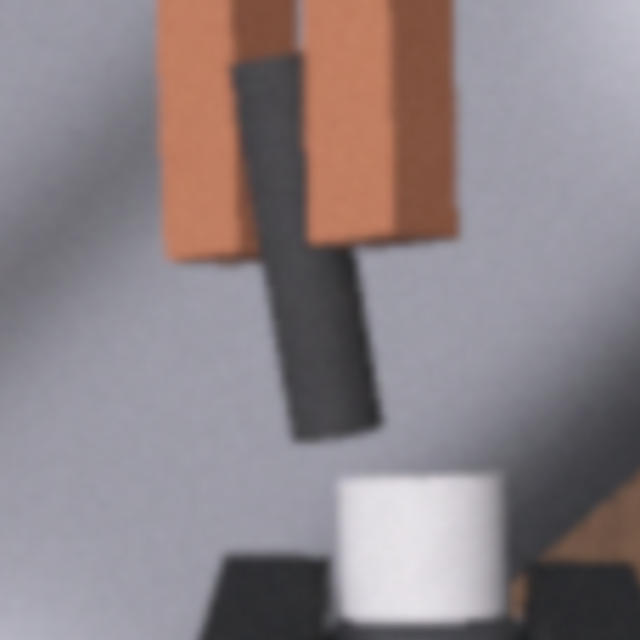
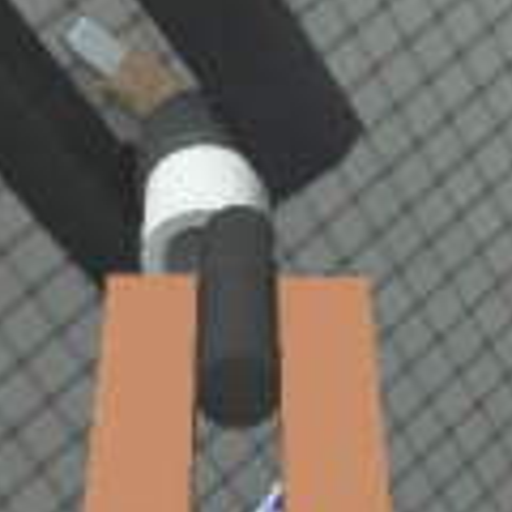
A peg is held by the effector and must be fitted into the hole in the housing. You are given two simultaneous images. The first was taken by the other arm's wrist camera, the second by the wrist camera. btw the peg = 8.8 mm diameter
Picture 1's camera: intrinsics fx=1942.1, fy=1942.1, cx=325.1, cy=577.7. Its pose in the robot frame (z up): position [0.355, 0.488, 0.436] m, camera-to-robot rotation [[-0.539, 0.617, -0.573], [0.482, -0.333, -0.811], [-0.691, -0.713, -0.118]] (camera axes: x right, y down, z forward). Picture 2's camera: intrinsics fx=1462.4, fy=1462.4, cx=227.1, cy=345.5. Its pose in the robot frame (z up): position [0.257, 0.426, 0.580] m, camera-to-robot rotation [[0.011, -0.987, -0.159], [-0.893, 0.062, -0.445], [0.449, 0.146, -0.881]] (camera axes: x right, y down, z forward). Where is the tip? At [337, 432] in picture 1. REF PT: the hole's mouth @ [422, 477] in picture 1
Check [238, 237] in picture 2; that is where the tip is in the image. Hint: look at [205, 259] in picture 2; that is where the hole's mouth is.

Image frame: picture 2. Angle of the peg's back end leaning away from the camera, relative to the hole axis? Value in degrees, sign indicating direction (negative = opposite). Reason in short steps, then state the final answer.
If it were straight, the peg would be seen about 39° from end-on
It's seen about 27° from end-on
Its back end leans 39 - 27 = 12° toward the camera, so its tip points away from the camera
=> -12
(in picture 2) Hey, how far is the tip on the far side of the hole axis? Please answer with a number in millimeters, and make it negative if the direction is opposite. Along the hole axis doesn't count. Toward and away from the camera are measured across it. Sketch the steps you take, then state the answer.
Picture 2: tip at [238, 237], hole at [205, 259]
Picture 1: tip at [337, 432], hole at [422, 477]
Let g be the gap along the axis, d the offset away from picture 2's camera, and s the offset to the right in picture 2
s ≈ 4.1 mm
In picture 2 it looks -2.8 mm out along the axis: 0.64 g + 0.76 d - 0.01 s = -2.8
In picture 1 it looks 4.4 mm out along the axis: 1.0 g + 0.01 d + 0.01 s = 4.4
Solving: g = 4.4 mm, d = -7.4 mm
=> -7.4
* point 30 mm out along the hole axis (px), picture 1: [415, 157]
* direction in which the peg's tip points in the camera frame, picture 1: [0.16, 0.96, 0.22]
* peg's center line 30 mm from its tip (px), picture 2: [237, 370]
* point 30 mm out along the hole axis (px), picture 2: [200, 434]
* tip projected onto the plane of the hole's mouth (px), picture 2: [238, 214]
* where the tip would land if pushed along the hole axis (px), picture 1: [339, 480]
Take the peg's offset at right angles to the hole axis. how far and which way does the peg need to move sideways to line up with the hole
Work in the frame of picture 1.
7.9 mm right
